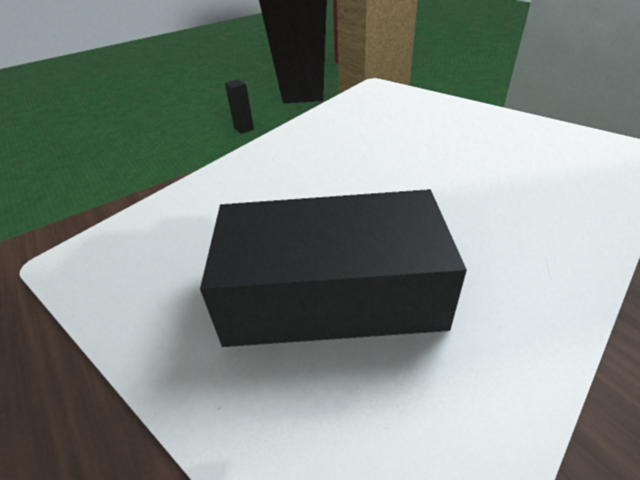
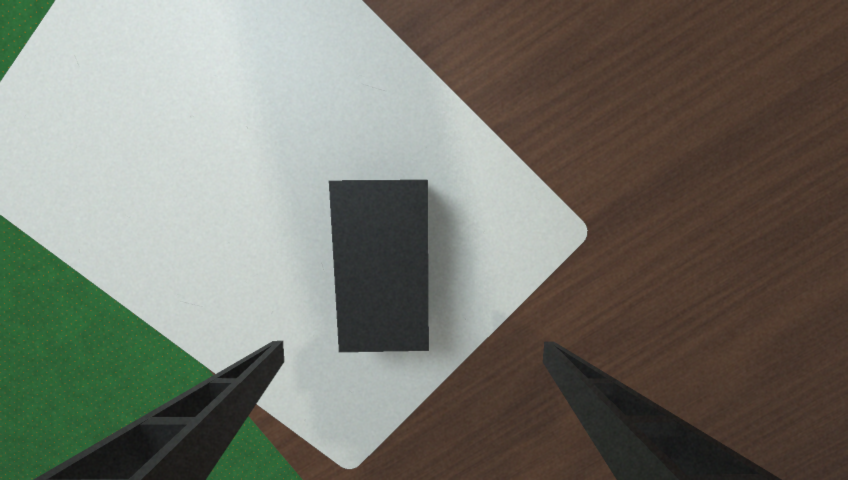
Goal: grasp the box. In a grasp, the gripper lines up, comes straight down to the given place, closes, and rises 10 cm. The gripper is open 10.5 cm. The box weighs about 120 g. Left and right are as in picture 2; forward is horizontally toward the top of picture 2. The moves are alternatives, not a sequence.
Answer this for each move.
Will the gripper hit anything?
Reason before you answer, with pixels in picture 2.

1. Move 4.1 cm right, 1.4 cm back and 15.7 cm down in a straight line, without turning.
Path of the gripper's tip: (415, 351) to (460, 276)
Height above the table: 15.9 cm to 0.3 cm
After 11.3 cm, a finger hits the box at (378, 282).
Answer: Yes

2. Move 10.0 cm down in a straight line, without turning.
Path of the gripper's tip: (415, 351) to (415, 279)
Height above the table: 15.9 cm to 6.0 cm
Nothing is in the way.
Answer: No

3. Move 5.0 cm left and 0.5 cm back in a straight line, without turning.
Path of the gripper's tip: (415, 351) to (290, 365)
Height above the table: 15.9 cm to 15.9 cm
Nothing is in the way.
Answer: No
